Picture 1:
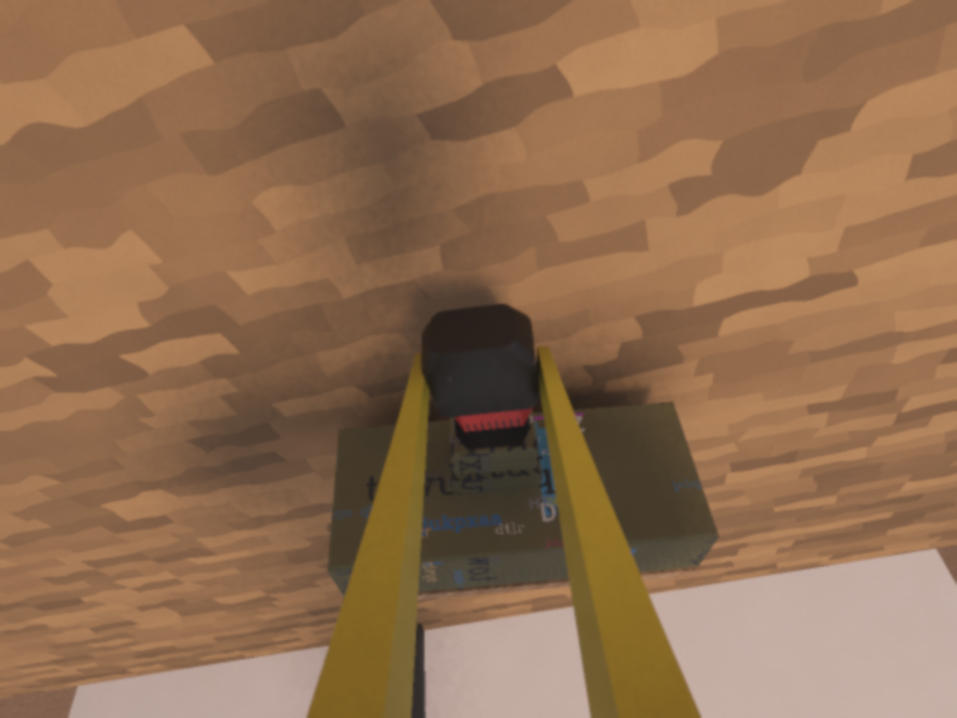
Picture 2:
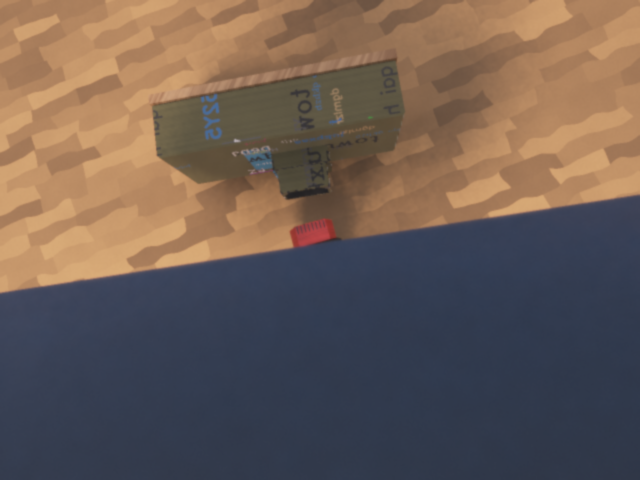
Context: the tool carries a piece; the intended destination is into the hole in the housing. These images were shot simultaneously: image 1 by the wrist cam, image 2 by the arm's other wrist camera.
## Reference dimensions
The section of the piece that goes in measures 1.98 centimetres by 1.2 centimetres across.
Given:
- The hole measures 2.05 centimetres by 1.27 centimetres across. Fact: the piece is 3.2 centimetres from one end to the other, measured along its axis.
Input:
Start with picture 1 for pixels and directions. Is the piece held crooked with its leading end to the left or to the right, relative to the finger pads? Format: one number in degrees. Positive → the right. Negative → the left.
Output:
6
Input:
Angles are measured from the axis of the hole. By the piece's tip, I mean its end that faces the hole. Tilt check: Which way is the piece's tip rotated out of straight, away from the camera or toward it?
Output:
The tip is rotated 5° away from the camera.
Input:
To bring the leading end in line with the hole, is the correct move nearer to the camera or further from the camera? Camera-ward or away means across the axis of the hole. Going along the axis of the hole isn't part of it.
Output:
further
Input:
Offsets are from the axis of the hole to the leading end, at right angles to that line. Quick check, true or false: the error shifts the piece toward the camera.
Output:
True
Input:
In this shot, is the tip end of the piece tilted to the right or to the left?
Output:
It's tilted to the right.
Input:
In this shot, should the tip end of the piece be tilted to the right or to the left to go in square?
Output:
It should be tilted to the left.
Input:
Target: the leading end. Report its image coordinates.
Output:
(492,406)
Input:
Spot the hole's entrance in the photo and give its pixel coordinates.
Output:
(492,427)
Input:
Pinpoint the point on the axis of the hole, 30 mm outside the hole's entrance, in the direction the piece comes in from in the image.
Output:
(490,356)
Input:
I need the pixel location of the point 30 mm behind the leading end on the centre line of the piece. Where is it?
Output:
(474,334)
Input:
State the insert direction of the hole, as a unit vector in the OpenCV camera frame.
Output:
[0.04, 0.63, 0.78]
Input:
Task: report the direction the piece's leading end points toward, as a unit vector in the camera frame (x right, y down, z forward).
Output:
[0.15, 0.55, 0.82]
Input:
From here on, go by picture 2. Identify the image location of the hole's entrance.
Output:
(306,193)
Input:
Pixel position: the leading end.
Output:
(310,225)
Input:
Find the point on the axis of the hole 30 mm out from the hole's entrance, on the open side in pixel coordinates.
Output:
(315,255)
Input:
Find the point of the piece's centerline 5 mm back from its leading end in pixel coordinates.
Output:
(313,236)
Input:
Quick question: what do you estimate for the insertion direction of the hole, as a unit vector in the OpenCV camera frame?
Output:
[-0.15, -0.98, 0.13]
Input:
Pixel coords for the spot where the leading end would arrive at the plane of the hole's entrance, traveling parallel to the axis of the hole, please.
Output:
(305,190)
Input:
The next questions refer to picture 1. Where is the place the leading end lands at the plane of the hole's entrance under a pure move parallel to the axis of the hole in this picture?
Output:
(493,442)
